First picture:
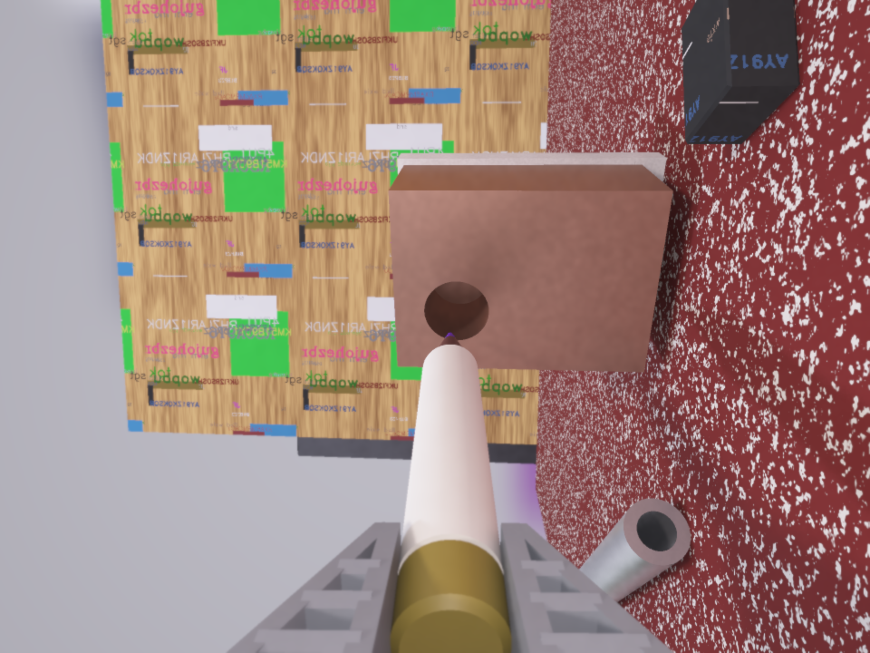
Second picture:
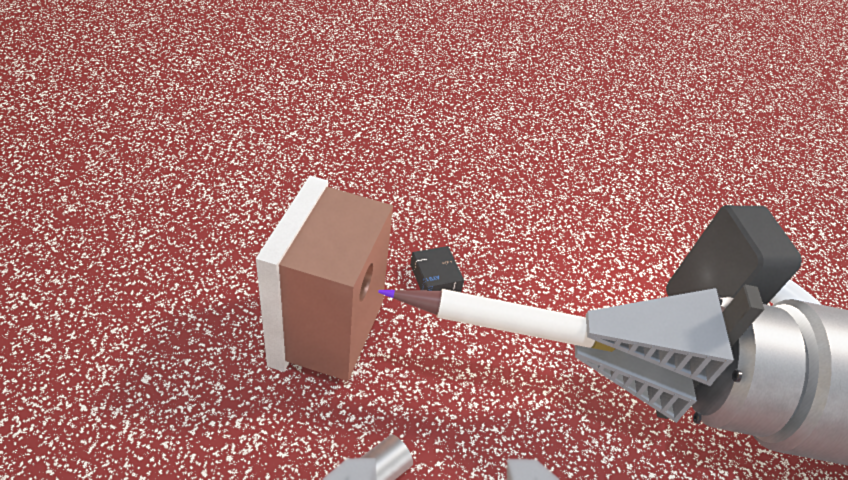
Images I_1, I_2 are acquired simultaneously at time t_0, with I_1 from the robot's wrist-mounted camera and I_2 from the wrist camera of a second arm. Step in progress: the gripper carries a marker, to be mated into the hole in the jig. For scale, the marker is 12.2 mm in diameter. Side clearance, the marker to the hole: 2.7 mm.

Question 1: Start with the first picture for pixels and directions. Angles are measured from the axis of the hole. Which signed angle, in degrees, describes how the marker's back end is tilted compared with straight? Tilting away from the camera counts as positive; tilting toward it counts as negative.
-10°
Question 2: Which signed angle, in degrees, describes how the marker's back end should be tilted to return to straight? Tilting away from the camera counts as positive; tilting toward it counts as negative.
+10°
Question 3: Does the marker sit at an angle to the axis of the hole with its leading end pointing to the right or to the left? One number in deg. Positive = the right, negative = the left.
-2
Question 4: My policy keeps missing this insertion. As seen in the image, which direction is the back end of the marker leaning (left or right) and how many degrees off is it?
Right, 2 degrees
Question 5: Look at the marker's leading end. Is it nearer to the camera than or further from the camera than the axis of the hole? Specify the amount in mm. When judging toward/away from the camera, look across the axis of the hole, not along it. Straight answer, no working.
3.8 mm further
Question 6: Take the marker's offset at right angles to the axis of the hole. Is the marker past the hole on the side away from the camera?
Yes
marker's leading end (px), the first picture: (450, 334)
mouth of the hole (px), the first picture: (456, 311)
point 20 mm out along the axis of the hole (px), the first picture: (452, 346)
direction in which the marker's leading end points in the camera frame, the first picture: [0.02, -0.29, 0.96]
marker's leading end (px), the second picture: (378, 291)
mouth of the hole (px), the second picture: (366, 282)
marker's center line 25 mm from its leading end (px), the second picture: (436, 302)
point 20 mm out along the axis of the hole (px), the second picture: (410, 295)
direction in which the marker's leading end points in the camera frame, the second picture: [-0.98, -0.20, -0.04]
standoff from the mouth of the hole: 6.7 mm
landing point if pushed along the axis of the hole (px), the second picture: (363, 286)
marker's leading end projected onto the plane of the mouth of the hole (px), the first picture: (451, 323)
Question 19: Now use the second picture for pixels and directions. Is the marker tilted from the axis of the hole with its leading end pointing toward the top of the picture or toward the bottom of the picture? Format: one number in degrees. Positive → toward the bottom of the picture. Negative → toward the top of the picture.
5
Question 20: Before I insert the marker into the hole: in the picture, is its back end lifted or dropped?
Lifted
